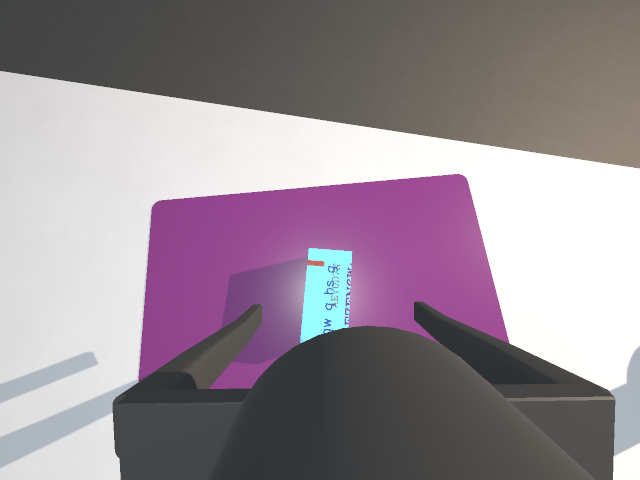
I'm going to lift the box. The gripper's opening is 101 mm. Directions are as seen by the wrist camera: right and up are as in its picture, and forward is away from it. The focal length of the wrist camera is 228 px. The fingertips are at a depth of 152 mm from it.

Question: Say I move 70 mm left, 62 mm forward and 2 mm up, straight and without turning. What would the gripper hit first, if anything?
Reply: The box

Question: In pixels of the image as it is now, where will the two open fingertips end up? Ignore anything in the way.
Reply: [204, 290] and [312, 288]

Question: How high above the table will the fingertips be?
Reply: 23 mm

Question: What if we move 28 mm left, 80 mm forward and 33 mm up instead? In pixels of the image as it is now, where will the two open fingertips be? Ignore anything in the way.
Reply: [254, 255] and [353, 253]

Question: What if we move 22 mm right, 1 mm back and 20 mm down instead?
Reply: [294, 344] and [447, 342]

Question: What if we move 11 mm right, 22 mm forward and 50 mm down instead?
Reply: [283, 370] and [416, 368]

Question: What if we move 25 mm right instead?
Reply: [298, 313] and [450, 311]

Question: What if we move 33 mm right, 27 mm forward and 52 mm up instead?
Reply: [312, 237] and [441, 234]

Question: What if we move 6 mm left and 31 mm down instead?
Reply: [252, 360] and [404, 358]

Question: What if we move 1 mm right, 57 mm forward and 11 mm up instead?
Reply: [278, 281] and [389, 279]
